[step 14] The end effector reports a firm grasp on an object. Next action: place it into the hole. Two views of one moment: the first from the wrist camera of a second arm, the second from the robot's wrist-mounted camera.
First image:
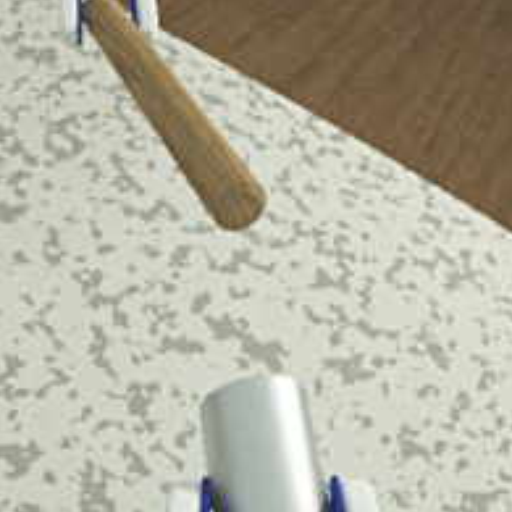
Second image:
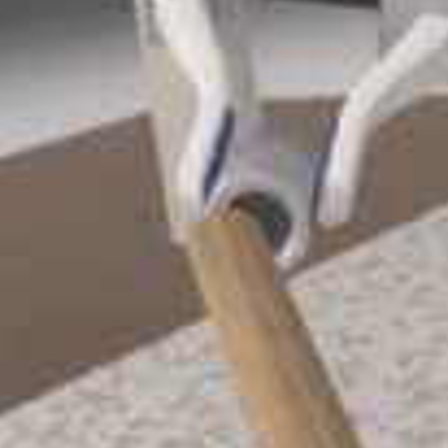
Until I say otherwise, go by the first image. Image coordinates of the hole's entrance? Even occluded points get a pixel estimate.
x=252, y=401
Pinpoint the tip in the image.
x=243, y=211
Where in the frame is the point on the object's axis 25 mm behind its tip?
x=186, y=131
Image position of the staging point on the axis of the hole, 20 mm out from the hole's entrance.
x=233, y=283
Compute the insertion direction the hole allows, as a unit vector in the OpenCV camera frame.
[0.13, 0.80, -0.59]
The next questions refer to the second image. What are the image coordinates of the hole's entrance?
x=256, y=228
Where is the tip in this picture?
x=223, y=238
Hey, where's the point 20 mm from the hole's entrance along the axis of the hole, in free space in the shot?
x=247, y=261
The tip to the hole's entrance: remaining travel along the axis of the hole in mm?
29.7 mm
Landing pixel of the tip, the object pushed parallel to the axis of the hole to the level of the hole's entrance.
x=239, y=192
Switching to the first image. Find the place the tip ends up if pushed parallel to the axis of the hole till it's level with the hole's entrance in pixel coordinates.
x=275, y=382
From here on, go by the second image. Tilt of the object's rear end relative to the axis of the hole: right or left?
right
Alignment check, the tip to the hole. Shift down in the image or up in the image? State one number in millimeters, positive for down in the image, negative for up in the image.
5.1
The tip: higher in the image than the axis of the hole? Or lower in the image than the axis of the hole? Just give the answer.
higher
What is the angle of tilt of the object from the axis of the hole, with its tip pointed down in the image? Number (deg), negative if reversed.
-13.3
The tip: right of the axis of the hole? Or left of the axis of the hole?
left
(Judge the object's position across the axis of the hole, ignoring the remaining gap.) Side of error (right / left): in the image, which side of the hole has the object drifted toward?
Left
